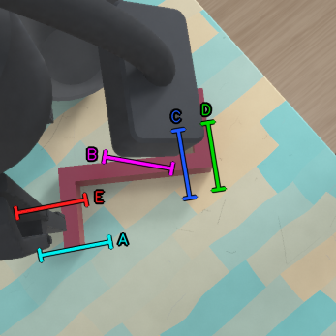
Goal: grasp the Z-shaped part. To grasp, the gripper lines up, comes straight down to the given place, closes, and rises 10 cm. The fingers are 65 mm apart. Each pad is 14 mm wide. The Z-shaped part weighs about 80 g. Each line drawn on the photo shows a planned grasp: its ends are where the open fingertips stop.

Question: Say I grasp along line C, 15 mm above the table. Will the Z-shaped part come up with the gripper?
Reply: Yes.
